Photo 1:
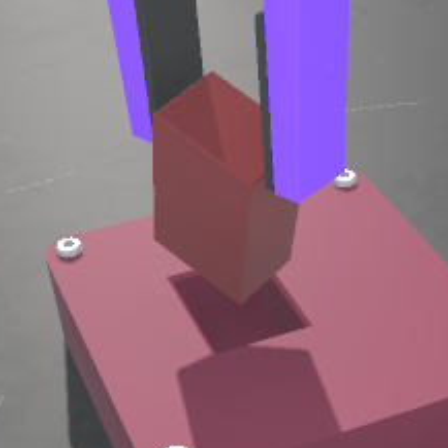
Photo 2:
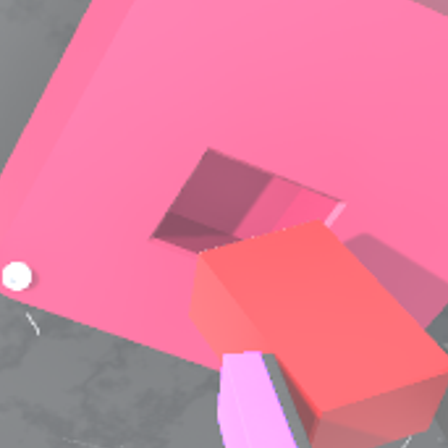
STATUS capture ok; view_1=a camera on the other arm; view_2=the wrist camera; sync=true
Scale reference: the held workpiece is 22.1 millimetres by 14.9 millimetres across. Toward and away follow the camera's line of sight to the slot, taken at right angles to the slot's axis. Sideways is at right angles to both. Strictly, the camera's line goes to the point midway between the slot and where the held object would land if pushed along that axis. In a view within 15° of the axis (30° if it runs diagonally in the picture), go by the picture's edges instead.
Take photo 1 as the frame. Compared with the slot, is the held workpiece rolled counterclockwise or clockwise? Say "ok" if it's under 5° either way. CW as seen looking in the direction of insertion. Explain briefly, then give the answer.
Across its tip, its midline runs from (181, 220) to (263, 282)
Matched to the slot, that would run from (203, 210) to (242, 293)
So it's rolled about 28° counterclockwise
Final answer: counterclockwise

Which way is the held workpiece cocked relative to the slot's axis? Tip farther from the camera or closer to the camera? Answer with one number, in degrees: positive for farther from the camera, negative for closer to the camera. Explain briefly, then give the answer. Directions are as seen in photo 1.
If it were straight, the held workpiece would be seen about 56° from end-on
It's seen about 37° from end-on
Its back end leans 56 - 37 = 19° closer to the camera, so its tip points farther from the camera
Final answer: 19

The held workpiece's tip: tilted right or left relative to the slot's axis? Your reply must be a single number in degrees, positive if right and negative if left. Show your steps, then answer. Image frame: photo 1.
Tip at (222, 251)
30 mm back along its center line: (230, 145)
If it were straight, that would be at (208, 109)
The difference has a component of 18.5 px right
At about 5.76 px/mm, that's 18.5 / 5.76 = 3.2 mm
Its back end leans asin(3.2 / 30) = 6° that way, so its tip points left
Final answer: -6
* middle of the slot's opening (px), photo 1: (237, 300)
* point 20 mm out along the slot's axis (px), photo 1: (229, 216)
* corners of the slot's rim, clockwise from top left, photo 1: (171, 278), (257, 255), (306, 324), (215, 350)
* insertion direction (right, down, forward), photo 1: [0.01, 0.72, 0.69]
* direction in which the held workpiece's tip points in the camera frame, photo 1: [-0.13, 0.46, 0.88]
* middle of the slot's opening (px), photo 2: (245, 222)
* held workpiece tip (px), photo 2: (251, 266)
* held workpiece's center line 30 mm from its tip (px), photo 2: (357, 397)
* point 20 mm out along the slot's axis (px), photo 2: (275, 288)
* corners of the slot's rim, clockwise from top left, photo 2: (210, 152), (340, 205), (278, 286), (153, 239)
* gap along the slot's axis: 12.0 mm
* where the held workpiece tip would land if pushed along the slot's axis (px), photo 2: (235, 228)
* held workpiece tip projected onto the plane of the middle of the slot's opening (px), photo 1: (227, 300)

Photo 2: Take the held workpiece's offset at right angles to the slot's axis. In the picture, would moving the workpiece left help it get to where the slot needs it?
No

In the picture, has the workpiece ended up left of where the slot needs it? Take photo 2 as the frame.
Yes
